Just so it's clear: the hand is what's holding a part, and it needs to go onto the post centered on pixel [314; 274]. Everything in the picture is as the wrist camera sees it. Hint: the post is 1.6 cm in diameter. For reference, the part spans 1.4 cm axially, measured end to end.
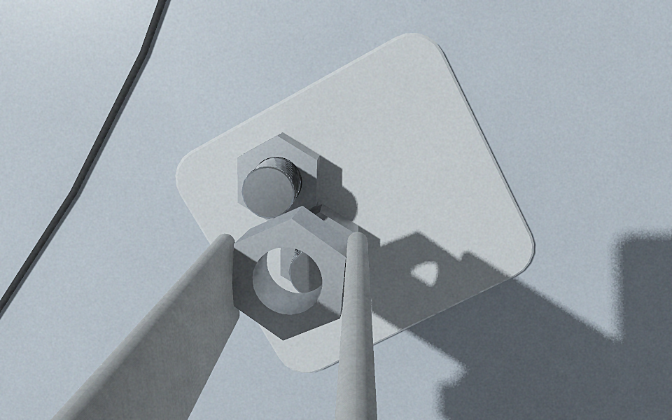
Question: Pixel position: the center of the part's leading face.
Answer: [298, 262]
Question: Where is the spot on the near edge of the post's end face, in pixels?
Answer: [320, 251]
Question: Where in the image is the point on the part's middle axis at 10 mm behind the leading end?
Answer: [290, 276]
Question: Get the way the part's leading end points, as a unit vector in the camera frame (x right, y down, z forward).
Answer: [0.11, -0.23, 0.97]
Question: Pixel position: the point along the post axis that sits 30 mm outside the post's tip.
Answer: [305, 313]
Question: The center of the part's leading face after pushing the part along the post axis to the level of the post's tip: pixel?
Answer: [307, 235]
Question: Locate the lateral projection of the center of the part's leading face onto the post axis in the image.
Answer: [307, 307]
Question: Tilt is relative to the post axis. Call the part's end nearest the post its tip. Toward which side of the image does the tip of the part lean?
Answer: Right
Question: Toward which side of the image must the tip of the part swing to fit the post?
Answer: Left
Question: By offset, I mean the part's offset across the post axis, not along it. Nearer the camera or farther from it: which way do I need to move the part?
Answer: Farther from it.
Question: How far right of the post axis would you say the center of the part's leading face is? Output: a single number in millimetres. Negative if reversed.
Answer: -5.1
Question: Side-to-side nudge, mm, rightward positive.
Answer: 5.1 mm
